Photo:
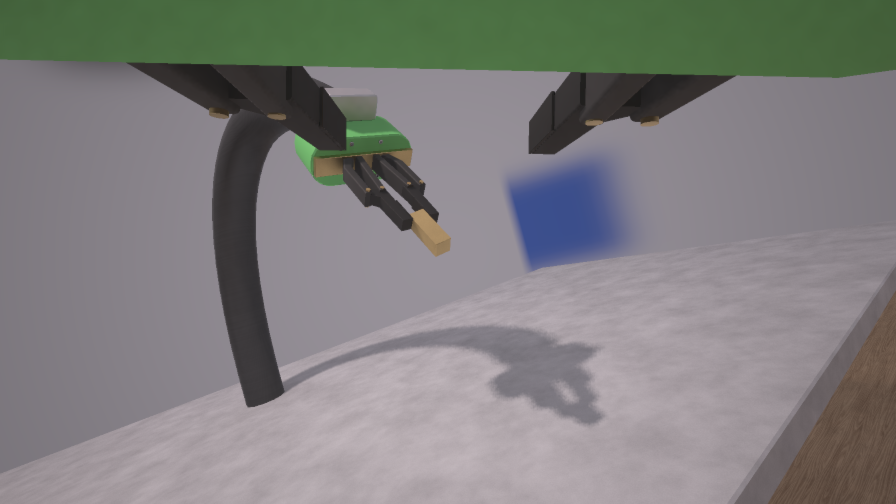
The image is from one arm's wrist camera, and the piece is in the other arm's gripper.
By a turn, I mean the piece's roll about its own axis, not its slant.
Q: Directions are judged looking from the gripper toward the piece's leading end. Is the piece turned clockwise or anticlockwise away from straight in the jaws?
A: Clockwise
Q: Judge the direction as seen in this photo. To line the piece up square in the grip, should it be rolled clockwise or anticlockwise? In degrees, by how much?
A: Clockwise, 12 degrees
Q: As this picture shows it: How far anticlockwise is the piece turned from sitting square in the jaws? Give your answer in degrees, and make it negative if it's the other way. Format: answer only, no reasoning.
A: 12
